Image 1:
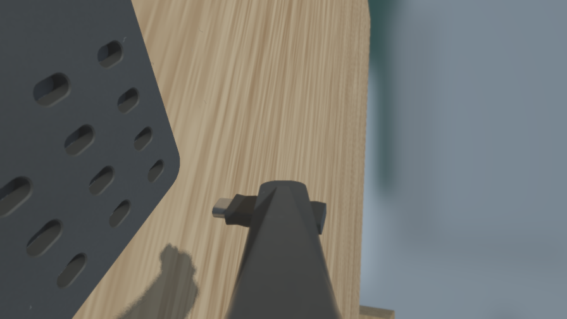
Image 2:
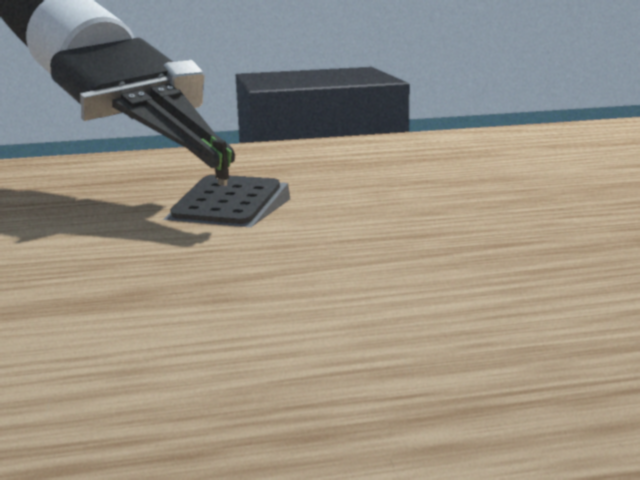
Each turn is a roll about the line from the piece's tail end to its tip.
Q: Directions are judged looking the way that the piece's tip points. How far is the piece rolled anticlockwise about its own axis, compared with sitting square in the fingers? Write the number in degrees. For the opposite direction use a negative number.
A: 19
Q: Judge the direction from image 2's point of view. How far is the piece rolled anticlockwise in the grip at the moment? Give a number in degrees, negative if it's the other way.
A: 19
